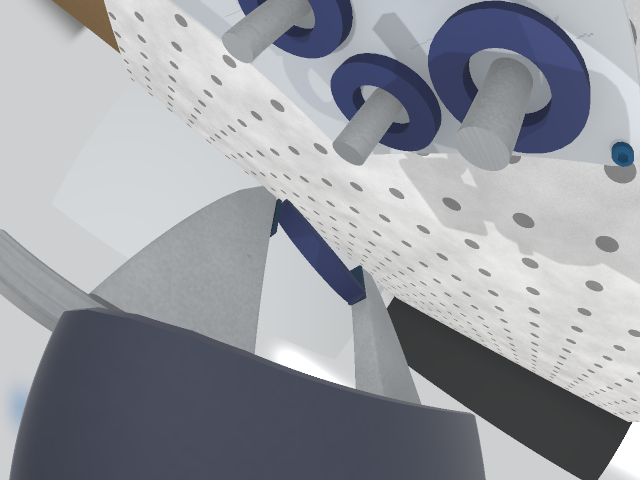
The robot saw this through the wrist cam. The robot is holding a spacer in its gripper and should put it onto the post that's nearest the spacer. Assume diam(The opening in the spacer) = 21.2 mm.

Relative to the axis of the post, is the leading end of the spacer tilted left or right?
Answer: right
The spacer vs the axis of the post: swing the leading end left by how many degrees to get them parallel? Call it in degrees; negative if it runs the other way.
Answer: 15
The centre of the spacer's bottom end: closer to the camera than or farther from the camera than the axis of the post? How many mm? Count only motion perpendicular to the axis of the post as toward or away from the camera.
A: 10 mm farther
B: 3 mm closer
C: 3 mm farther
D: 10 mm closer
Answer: A
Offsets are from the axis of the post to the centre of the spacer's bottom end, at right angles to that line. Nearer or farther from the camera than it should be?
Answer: farther
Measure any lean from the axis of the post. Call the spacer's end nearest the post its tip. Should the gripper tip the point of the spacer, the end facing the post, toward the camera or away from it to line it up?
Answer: Away from it
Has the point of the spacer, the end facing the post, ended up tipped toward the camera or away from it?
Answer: Toward the camera
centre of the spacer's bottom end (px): (326, 245)
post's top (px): (347, 153)
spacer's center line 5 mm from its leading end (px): (314, 255)
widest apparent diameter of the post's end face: 37 px
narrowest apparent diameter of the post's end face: 15 px
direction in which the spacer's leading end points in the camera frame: [0.76, -0.64, -0.05]
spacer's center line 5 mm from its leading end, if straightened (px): (317, 258)
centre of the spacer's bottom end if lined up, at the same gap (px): (298, 221)
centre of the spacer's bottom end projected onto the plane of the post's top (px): (369, 183)
